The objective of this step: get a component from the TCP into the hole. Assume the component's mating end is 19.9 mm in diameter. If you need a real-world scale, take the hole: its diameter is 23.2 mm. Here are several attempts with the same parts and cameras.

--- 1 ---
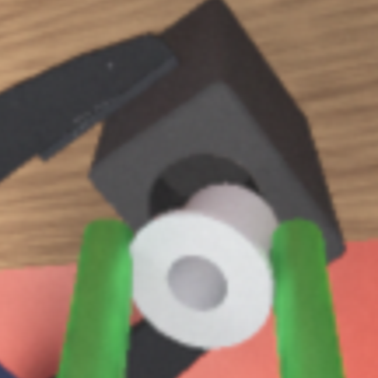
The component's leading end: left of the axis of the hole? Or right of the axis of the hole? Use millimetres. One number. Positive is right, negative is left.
4.7

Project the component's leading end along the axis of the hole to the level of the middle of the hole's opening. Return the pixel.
x=228, y=206

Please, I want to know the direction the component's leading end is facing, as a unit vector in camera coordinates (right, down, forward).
[0.31, -0.44, 0.84]

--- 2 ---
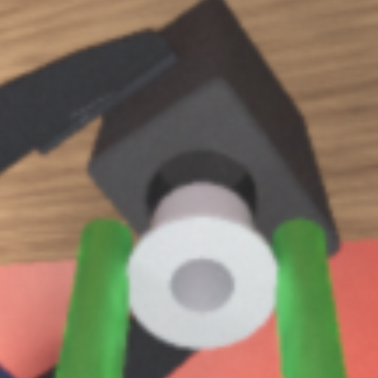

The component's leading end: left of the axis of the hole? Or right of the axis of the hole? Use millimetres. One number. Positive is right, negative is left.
0.0

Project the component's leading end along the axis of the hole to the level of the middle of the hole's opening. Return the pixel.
x=202, y=202

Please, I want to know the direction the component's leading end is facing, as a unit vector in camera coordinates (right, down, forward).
[0.01, -0.47, 0.88]
